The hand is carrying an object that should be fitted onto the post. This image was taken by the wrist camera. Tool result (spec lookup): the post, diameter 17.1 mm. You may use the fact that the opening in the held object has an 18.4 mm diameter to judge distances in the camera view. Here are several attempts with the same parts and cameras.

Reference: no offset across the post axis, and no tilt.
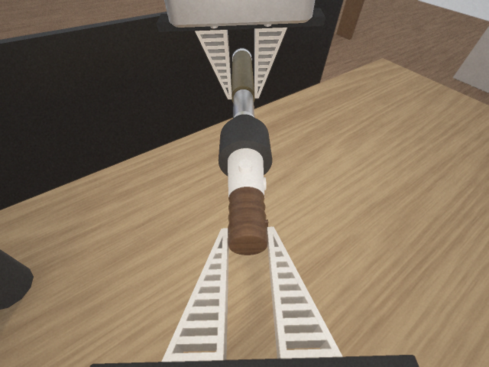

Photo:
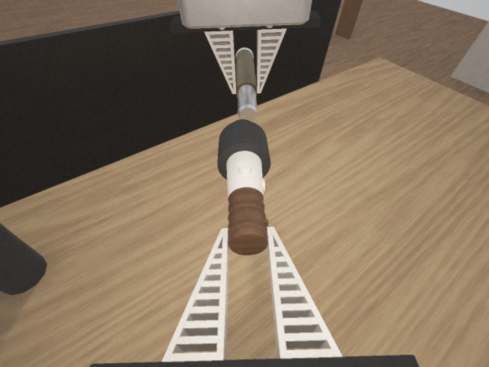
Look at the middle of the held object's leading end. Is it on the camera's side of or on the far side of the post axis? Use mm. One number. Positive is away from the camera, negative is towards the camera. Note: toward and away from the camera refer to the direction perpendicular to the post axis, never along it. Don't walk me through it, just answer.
-2.4

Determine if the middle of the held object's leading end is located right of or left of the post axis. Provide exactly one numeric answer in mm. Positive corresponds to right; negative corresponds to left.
-5.0

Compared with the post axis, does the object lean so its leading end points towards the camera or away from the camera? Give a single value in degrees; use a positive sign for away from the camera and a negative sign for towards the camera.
3

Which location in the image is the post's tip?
[247, 114]

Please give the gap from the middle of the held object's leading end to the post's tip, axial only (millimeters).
27.8

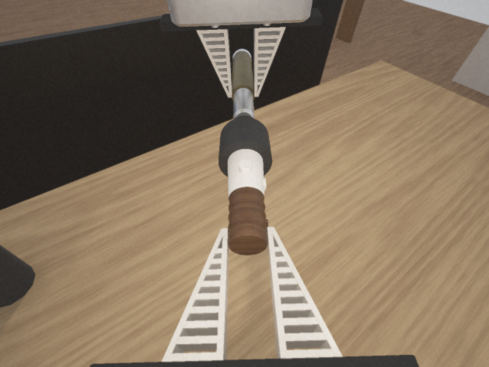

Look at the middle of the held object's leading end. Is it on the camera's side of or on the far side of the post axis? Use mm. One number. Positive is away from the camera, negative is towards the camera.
0.1

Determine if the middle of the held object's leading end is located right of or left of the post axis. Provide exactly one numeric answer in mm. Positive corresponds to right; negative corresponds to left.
-0.1

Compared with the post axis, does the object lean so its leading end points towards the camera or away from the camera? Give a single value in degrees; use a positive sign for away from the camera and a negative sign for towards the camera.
0

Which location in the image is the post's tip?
[244, 119]

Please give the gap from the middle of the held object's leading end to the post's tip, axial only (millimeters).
11.5

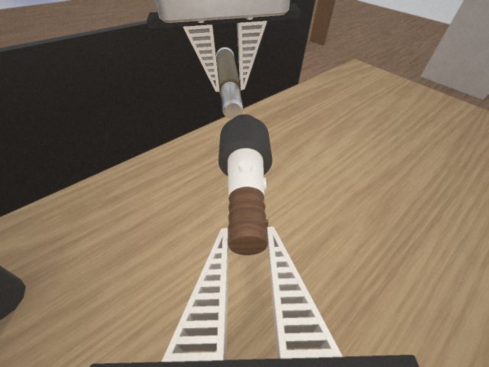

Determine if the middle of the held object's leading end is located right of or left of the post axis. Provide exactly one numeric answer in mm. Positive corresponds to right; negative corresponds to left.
6.4

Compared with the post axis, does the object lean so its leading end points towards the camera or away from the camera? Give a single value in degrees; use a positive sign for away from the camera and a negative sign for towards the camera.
-1

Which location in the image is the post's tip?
[233, 110]

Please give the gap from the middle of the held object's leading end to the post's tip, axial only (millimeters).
26.1

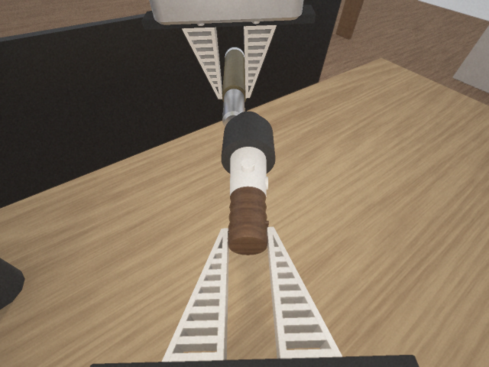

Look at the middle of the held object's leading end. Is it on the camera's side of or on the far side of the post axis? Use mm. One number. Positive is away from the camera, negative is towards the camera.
-0.1

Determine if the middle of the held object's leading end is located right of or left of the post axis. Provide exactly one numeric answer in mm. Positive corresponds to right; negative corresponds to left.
10.8

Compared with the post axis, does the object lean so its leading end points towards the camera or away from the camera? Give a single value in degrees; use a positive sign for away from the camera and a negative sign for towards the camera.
-2

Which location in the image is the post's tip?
[233, 122]

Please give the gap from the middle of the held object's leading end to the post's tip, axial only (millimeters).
1.9

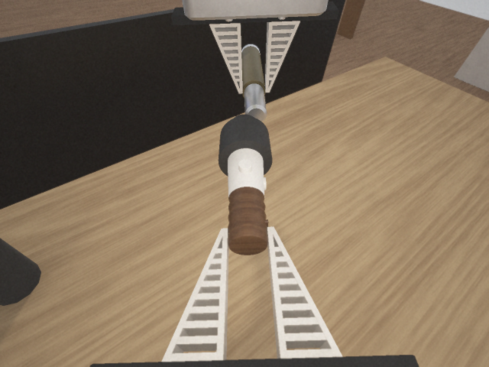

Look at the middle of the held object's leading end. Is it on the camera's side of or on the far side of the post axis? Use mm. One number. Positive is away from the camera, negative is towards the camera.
1.9

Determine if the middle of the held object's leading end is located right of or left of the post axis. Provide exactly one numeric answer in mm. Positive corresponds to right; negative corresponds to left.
-9.5

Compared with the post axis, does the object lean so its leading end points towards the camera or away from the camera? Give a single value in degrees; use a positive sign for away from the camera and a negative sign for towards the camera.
0

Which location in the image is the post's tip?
[256, 115]

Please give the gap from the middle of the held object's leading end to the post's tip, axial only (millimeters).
10.8

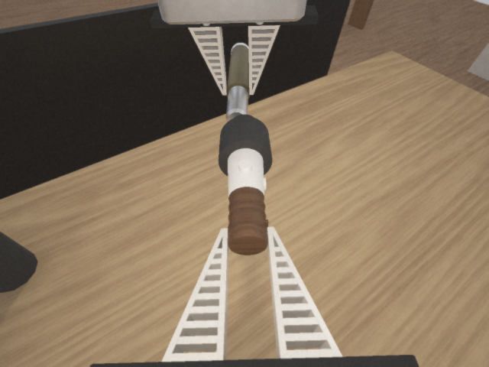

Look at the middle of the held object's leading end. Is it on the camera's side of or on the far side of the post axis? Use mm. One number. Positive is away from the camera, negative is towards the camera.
-0.3

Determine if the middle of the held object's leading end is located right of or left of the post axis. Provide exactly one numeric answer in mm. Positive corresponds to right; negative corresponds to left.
5.9

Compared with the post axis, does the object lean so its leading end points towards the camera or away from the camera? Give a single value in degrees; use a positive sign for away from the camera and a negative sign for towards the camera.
2

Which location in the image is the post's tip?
[236, 119]

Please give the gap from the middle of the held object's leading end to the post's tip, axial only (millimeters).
9.4
